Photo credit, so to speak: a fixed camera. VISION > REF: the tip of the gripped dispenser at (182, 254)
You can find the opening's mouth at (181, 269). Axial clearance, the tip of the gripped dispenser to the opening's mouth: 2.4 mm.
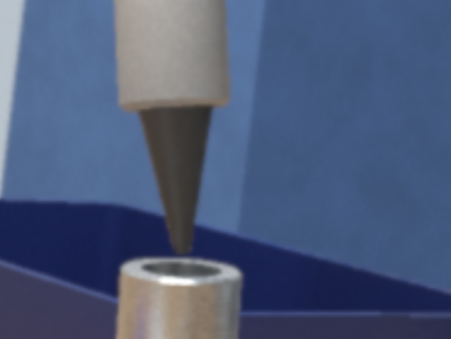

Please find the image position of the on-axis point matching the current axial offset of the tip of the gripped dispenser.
(182, 253)
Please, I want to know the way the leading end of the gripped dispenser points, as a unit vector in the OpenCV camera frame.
[0.06, 0.98, -0.17]
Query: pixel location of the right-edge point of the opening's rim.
(222, 271)
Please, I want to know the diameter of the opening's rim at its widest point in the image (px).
81 px
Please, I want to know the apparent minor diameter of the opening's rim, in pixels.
15 px
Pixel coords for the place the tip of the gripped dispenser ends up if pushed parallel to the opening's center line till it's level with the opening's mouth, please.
(181, 269)
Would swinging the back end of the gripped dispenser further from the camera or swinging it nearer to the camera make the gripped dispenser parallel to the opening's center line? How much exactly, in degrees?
Nearer, 10 deg
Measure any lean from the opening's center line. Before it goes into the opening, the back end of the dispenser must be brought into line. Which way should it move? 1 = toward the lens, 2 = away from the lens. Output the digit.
1
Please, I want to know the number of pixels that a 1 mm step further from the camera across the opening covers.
1.2
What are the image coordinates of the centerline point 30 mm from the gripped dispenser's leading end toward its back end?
(173, 60)
